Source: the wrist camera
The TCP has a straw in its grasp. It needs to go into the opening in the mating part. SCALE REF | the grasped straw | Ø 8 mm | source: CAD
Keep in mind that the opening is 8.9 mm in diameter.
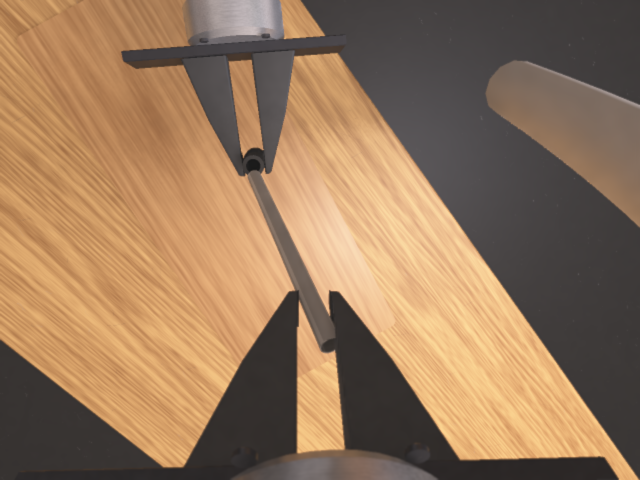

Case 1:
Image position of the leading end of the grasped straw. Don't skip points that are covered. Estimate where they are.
(254, 176)

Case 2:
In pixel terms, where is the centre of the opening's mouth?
(253, 166)

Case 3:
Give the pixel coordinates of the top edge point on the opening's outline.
(252, 158)

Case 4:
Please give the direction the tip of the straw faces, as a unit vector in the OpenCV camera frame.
[-0.33, -0.57, 0.75]

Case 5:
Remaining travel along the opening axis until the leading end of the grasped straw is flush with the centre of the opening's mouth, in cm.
Unclear from nearly end-on: probably 0.2 to 2.8 cm. A side view would settle it.

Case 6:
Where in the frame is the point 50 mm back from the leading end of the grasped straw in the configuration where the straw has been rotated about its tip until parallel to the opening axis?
(251, 189)

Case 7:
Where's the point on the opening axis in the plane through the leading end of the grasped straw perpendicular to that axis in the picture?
(252, 168)

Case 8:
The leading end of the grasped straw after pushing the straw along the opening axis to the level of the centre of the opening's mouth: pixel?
(254, 173)

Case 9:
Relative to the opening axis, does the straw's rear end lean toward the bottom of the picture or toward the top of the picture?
Down

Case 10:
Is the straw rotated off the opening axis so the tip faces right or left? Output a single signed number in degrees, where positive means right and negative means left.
-12.1

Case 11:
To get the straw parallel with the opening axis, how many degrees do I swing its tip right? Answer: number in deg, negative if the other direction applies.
12.1

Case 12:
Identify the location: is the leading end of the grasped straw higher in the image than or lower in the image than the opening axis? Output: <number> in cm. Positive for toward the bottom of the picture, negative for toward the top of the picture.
0.5

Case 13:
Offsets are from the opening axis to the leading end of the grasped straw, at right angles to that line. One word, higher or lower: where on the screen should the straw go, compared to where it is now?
higher

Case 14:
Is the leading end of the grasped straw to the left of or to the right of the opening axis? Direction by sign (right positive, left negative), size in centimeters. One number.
0.1

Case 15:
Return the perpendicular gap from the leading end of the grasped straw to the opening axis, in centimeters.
0.5 cm
